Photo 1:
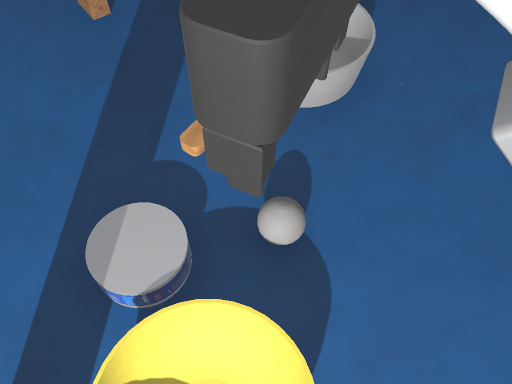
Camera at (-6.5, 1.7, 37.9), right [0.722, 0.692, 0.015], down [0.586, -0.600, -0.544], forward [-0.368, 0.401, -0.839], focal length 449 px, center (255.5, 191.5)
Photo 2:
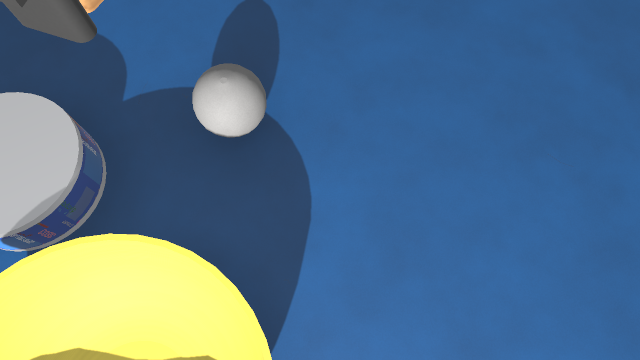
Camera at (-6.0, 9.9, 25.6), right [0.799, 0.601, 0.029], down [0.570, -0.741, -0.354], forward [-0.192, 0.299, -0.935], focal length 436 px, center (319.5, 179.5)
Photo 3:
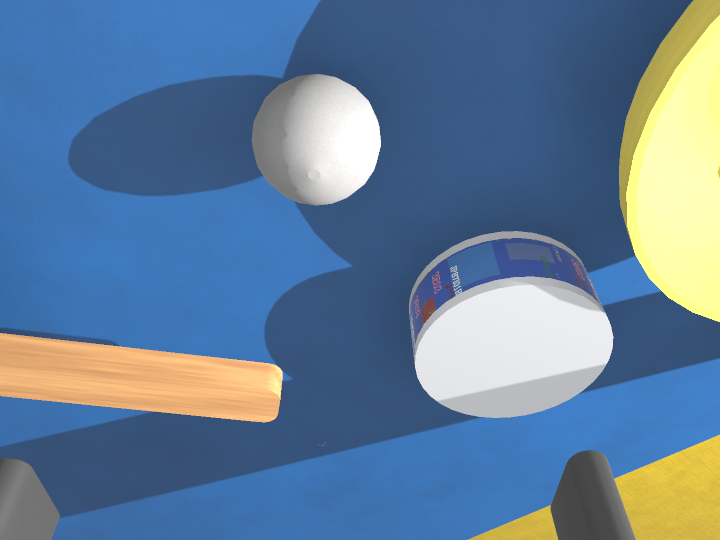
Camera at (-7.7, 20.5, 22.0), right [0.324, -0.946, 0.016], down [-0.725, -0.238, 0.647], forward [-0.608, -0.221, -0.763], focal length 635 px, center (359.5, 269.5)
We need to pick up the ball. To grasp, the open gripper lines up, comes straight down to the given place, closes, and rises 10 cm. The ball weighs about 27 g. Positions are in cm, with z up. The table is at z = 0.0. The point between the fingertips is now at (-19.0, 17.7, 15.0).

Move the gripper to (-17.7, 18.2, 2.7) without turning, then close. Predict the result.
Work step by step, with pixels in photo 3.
Open fingertips: (166, 131) and (473, 129)
Their height above the table: 2.7 cm
Way in: clear.
The fingers overlap it by 1.8 cm from their tips.
Width at the pads: 4.3 cm
Once gripped, the pads press on it about 10° from head-on.
Weight: about 27 g
Center of mass: (316, 140), 0.6 cm horizontally from the middle of where it's gripped
The pads can hold that.
Answer: It's held firmly, and lifts cleanly.

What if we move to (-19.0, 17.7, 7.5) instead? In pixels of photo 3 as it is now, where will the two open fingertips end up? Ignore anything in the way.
(140, 254) and (492, 251)

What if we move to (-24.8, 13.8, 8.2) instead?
(229, 415) and (521, 412)

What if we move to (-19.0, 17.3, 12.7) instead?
(103, 402) and (549, 397)
